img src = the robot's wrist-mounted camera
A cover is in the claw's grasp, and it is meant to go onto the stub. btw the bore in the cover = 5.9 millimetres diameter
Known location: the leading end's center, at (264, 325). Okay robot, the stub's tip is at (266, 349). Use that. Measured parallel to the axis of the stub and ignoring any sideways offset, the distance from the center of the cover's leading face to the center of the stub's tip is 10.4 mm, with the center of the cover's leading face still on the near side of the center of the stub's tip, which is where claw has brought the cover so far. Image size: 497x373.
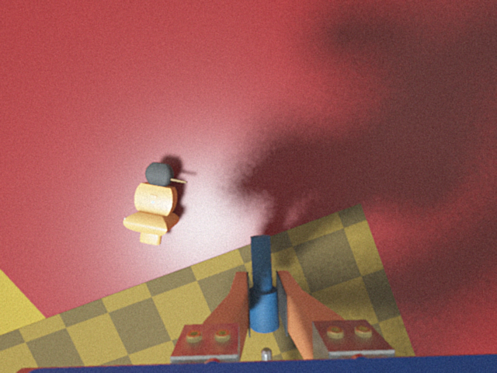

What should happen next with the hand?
Shift the cover 3.3 mm toward the viewer. Then slide it straight on.
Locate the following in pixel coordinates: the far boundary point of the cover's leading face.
(264, 319)
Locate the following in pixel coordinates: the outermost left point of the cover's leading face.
(250, 326)
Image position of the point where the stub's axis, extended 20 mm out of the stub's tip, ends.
(264, 310)
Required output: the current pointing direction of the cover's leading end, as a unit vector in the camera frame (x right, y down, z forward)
[0.05, 1.00, -0.04]
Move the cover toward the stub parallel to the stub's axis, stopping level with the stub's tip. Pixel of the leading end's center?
(266, 345)
